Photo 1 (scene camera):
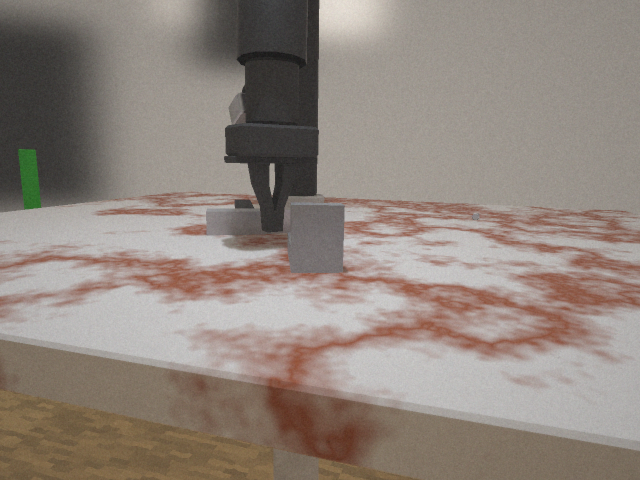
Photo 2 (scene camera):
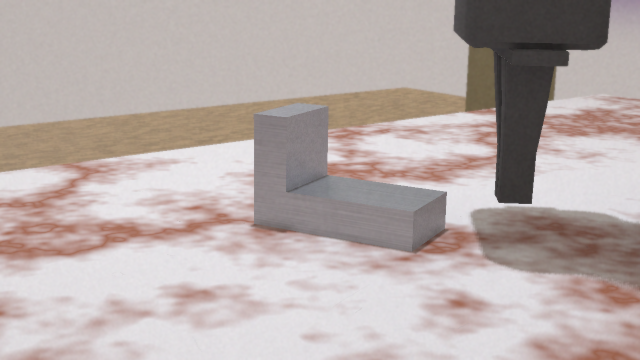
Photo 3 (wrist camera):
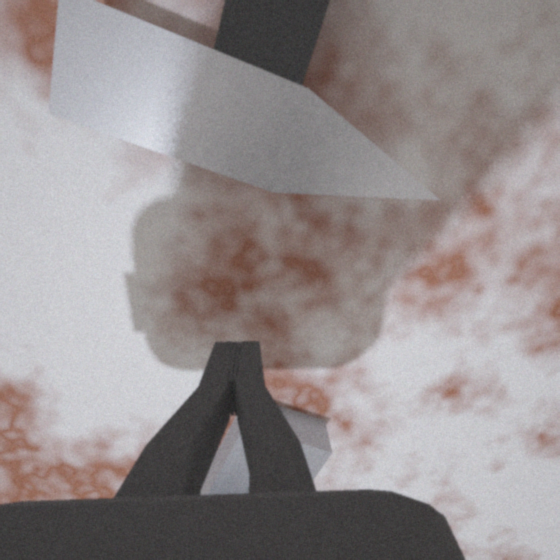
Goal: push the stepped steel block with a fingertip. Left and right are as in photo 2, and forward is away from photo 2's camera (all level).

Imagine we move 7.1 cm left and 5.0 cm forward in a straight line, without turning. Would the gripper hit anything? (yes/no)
no
